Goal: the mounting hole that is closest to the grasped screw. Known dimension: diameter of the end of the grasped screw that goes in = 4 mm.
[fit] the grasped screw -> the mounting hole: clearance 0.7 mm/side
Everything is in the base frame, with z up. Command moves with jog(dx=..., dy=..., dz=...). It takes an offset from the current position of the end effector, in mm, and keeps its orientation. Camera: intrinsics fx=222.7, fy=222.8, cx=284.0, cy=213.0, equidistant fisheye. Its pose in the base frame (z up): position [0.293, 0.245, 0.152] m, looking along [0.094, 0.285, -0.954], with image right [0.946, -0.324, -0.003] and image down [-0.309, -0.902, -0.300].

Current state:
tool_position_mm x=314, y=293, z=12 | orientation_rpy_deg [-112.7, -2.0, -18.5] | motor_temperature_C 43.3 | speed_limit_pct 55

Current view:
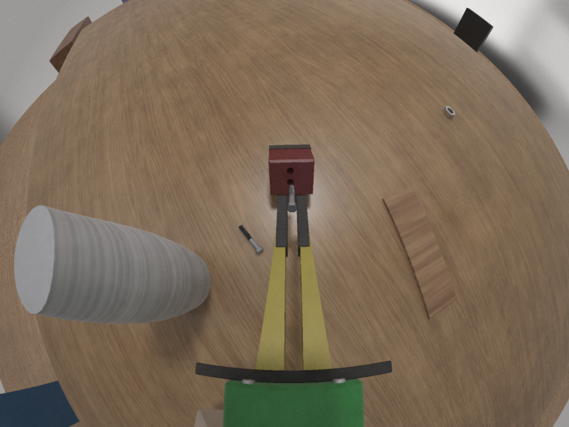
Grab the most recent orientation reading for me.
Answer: [-112.7, -2.0, -18.5]
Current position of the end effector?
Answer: x=314, y=293, z=12
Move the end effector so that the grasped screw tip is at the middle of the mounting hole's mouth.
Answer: jog(dx=1, dy=6, dz=-5)
